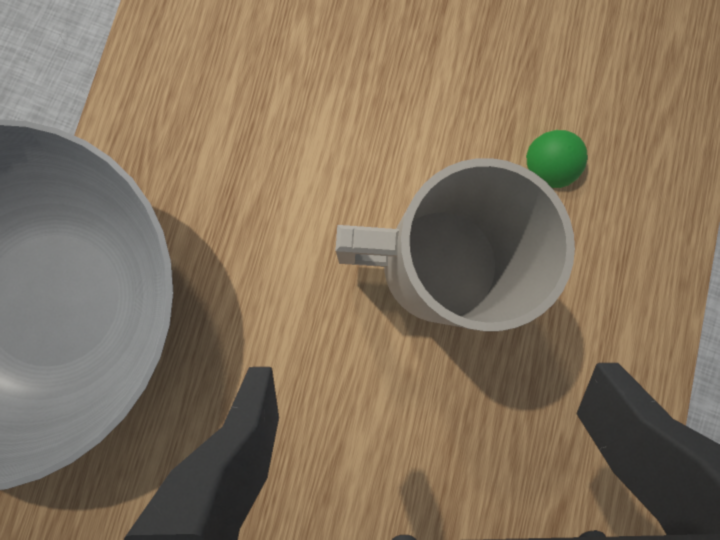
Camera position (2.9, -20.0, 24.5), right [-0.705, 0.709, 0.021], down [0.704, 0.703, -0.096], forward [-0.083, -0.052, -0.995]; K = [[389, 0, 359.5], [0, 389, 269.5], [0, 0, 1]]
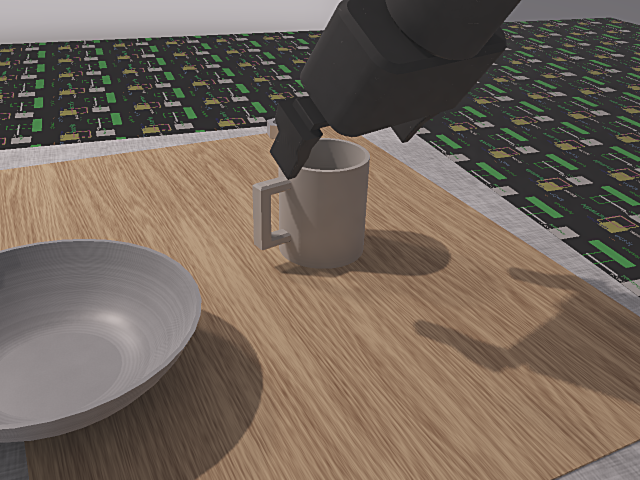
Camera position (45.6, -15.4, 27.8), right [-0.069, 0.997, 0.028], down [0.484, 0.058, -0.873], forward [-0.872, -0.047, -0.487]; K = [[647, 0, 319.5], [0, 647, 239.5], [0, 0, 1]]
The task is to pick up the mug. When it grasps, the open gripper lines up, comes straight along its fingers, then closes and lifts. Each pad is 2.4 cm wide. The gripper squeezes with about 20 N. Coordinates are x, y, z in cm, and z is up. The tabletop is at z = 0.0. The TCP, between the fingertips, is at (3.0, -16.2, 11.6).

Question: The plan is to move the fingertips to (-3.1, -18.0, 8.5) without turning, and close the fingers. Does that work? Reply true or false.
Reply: true
